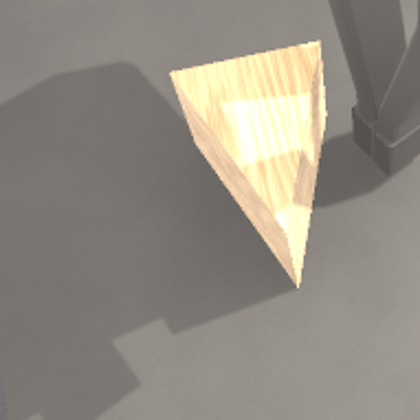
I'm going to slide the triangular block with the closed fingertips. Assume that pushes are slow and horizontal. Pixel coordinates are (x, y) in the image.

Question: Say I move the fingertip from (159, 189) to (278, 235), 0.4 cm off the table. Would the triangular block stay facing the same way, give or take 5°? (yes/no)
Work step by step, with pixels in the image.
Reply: In the image, it goes mostly right.
The center of mass is at (266, 147). Projected to the push's height, it's at (271, 172).
The push's line passes below the center of mass.
Pushing right, below the center of mass, turns it counterclockwise.
Answer: no
